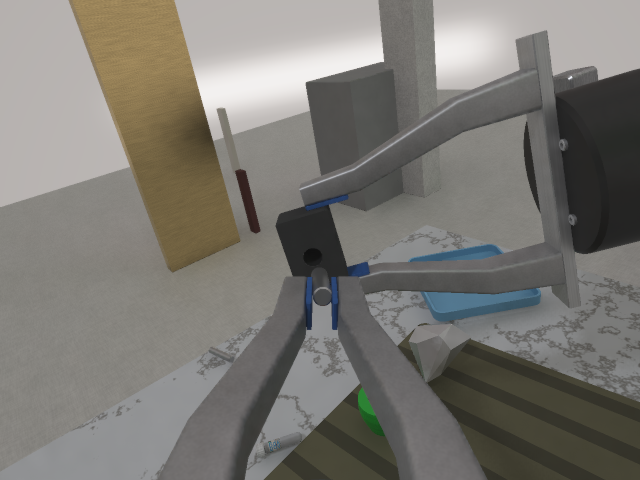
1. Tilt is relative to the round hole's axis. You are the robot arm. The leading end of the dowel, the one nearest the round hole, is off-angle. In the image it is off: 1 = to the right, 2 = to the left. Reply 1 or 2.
2

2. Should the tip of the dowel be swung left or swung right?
It should be swung right.

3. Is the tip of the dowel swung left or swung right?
It's swung left.

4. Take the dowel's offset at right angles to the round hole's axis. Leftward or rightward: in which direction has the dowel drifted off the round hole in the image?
Rightward

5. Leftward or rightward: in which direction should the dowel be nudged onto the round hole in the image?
Leftward

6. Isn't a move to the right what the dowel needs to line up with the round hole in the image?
No

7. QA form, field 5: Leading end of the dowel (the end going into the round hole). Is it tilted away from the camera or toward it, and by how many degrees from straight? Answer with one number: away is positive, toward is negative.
9°

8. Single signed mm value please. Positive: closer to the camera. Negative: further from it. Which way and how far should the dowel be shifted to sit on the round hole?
4.8

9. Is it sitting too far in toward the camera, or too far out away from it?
Too far out away from it

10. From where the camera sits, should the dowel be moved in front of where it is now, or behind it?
in front
